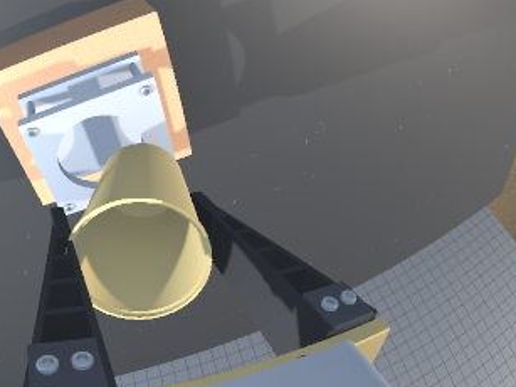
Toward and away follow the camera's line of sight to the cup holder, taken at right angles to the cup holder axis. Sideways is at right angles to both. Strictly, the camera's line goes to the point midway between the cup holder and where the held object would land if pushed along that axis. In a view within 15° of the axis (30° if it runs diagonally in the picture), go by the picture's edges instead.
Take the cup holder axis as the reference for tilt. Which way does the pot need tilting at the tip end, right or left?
Left
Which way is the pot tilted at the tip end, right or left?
Right
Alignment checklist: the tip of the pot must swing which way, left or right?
left
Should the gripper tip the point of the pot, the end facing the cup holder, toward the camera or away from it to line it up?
Toward the camera
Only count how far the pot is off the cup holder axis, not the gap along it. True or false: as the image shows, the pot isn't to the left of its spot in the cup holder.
True
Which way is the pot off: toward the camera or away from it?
Away from the camera, 12 mm.
